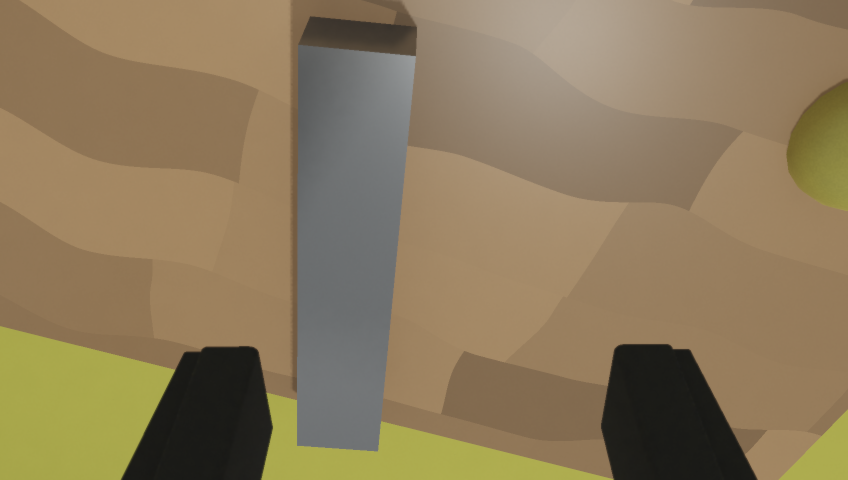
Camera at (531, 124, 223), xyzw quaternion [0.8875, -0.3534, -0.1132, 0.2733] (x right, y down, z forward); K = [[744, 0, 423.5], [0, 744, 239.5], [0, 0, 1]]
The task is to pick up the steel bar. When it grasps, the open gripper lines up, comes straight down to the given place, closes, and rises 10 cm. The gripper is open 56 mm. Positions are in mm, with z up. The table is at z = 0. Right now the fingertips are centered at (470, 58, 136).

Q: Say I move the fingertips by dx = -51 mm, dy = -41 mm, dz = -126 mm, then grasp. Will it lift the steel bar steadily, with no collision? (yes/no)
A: no

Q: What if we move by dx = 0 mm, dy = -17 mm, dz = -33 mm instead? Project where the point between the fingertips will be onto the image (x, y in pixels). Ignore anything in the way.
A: (489, 315)
